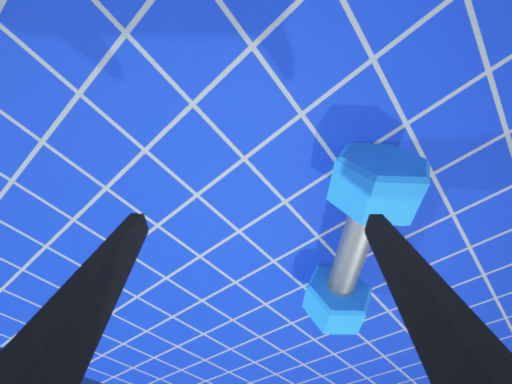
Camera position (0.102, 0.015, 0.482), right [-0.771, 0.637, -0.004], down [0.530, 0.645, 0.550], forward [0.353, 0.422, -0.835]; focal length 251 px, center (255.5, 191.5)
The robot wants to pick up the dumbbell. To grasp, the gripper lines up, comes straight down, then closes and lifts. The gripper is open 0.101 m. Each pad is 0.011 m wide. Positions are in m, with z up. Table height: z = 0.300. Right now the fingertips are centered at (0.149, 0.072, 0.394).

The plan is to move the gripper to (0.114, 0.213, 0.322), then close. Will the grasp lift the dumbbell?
Yes.

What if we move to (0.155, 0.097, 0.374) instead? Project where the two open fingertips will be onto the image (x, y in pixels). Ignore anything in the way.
(188, 229) and (363, 230)

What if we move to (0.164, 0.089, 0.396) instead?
(154, 257) and (355, 258)

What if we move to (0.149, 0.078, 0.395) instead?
(155, 230) and (373, 231)

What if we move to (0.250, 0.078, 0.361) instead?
(83, 265) and (224, 265)

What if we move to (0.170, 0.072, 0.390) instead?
(124, 235) and (325, 236)

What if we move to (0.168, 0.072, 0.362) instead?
(147, 201) and (317, 202)

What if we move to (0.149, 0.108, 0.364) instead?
(211, 224) and (374, 224)
